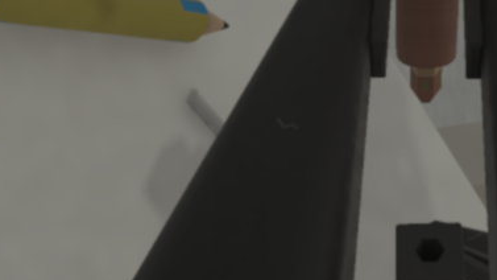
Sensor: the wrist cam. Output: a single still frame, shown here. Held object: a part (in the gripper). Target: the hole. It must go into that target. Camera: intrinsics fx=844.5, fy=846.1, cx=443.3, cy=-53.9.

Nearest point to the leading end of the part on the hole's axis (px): (433, 111)
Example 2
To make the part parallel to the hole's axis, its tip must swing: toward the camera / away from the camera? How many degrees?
0 degrees
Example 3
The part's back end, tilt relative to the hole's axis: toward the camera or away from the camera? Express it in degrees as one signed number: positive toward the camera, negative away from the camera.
0
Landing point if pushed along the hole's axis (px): (423, 235)
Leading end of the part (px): (425, 97)
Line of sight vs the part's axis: 42 degrees
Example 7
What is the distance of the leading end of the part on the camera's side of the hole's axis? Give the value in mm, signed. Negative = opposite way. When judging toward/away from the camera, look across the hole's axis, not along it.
-4
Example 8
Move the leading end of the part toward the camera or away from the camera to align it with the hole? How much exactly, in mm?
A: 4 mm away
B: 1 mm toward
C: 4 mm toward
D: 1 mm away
C
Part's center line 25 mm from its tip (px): (426, 13)
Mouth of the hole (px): (429, 249)
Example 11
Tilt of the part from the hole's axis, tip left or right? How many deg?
0 degrees
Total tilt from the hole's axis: 0 degrees
